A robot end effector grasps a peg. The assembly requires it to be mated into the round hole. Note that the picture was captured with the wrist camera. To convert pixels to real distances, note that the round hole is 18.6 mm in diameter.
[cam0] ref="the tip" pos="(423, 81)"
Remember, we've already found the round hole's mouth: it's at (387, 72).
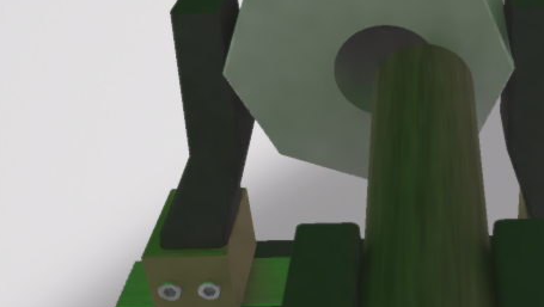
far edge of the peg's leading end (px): (422, 113)
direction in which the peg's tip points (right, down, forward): [-0.03, -0.68, 0.73]
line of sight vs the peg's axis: 33°
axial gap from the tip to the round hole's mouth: 0.1 mm
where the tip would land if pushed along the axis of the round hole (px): (423, 81)
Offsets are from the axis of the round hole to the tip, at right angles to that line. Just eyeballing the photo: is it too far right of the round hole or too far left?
It's too far right.
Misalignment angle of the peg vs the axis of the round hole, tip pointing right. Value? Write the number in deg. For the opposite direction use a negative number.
0
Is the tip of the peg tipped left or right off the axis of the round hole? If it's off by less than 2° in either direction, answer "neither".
neither
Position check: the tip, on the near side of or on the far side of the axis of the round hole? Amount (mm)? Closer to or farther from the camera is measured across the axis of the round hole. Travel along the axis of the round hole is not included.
far side, 1.7 mm
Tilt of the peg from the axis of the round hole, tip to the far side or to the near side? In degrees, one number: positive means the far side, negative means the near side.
0
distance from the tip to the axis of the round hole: 6.6 mm
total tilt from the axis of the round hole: 0°
